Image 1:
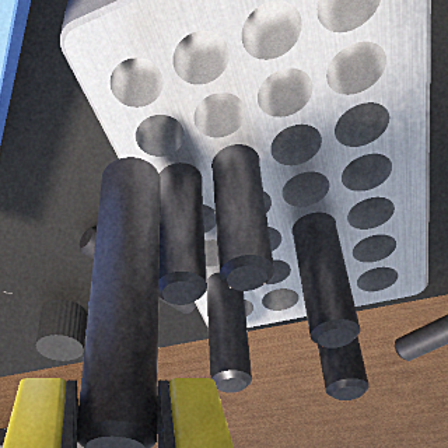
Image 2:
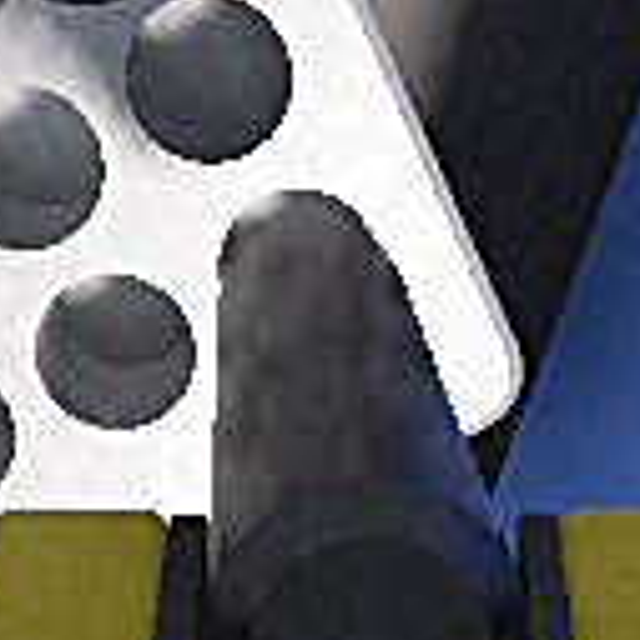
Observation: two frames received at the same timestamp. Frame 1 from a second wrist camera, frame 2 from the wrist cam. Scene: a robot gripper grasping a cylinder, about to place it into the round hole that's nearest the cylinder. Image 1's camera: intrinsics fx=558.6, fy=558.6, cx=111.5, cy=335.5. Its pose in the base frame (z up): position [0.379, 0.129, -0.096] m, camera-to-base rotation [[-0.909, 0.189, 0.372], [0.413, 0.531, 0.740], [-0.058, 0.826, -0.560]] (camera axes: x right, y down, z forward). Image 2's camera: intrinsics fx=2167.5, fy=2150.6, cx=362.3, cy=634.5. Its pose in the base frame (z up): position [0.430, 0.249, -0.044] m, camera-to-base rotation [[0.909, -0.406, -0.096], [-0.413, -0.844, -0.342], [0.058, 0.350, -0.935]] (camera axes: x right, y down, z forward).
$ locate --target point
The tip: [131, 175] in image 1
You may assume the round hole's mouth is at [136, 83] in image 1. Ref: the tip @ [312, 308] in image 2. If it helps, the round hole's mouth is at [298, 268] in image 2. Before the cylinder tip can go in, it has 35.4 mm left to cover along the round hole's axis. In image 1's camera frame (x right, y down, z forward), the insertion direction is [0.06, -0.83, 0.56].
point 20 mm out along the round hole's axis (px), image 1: [134, 126]
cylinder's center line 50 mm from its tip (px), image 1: [122, 337]
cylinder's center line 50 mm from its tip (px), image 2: [344, 494]
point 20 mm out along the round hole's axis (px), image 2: [305, 313]
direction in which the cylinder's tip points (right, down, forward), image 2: [-0.06, -0.35, 0.93]
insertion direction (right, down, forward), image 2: [-0.06, -0.35, 0.93]
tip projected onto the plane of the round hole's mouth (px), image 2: [298, 229]
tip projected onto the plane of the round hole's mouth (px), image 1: [135, 95]
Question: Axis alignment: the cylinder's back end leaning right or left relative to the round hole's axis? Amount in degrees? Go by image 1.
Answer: 0°
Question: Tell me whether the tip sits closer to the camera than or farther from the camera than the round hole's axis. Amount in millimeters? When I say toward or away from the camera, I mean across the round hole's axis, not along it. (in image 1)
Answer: farther, 3.6 mm
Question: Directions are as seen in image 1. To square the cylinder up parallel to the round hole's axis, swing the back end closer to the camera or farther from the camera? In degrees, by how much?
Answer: 0°
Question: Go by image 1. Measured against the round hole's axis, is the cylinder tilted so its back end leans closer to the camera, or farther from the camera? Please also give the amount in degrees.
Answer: 0°
